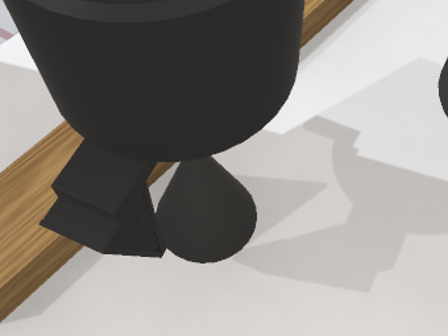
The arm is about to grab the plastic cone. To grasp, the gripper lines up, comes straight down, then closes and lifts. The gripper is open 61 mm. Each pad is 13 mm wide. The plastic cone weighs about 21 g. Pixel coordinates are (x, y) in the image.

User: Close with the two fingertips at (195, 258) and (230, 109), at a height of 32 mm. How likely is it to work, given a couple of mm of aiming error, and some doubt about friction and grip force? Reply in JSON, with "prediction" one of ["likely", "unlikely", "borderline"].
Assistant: {"prediction": "likely"}
